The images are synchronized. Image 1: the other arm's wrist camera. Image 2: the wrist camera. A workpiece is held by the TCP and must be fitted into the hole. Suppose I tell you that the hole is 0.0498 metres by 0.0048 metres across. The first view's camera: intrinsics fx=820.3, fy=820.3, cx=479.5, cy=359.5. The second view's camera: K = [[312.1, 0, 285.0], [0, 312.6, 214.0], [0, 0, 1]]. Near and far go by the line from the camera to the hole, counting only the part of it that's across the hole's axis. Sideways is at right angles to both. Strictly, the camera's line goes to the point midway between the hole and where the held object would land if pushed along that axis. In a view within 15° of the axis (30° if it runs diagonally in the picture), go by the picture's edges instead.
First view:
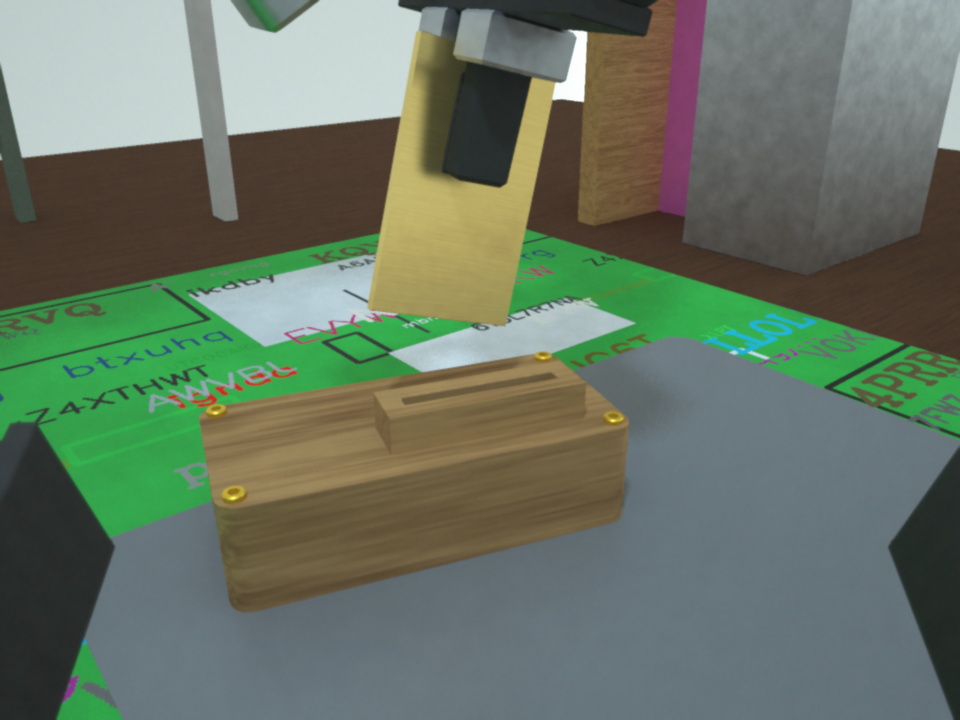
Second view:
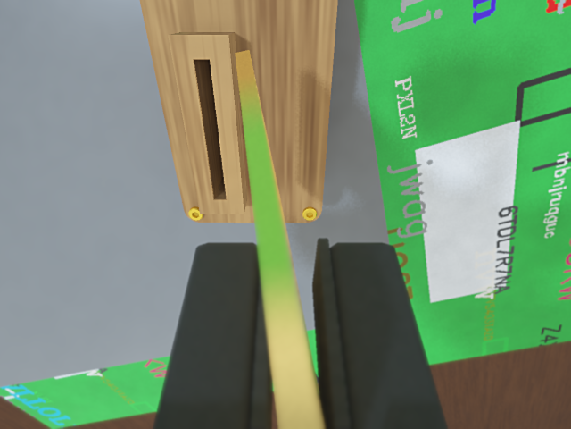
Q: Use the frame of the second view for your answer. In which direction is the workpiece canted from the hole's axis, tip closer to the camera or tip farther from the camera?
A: closer
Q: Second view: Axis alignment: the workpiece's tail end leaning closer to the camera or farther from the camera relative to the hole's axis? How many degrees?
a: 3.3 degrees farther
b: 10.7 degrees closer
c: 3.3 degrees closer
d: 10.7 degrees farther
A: d
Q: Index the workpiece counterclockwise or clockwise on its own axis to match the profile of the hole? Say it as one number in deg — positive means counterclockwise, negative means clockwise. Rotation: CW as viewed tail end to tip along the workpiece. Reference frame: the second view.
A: -8.7
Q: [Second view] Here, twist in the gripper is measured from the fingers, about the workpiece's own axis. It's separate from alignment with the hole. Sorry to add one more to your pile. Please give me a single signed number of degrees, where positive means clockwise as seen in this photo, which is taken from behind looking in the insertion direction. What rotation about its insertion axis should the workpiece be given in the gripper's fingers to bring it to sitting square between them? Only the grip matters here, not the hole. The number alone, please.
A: 7.5
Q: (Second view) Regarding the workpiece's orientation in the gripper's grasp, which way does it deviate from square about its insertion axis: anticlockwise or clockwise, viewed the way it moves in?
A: Anticlockwise
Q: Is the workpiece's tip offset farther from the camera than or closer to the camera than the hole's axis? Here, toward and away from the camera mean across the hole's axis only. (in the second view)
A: closer
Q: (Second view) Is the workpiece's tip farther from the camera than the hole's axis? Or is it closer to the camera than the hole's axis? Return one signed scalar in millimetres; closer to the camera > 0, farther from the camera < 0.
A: 14
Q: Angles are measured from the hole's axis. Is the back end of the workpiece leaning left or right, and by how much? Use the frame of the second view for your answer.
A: Right, 15.0°
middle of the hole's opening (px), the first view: (481, 387)
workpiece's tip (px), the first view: (439, 317)
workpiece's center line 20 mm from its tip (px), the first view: (451, 254)
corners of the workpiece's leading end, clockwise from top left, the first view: (366, 308), (499, 324), (505, 326), (371, 310)
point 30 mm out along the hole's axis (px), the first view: (480, 294)
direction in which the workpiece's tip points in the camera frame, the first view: [-0.20, 0.97, 0.17]
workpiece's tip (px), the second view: (261, 136)
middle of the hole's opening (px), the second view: (212, 138)
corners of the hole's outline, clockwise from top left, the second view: (193, 59), (209, 59), (226, 199), (214, 199)
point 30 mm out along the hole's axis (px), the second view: (190, 176)
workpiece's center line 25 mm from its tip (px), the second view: (272, 197)
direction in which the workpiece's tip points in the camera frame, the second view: [-0.15, -0.75, 0.65]
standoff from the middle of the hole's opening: 17 mm
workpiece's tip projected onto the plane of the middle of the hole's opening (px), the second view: (264, 119)
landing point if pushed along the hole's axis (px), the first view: (440, 367)
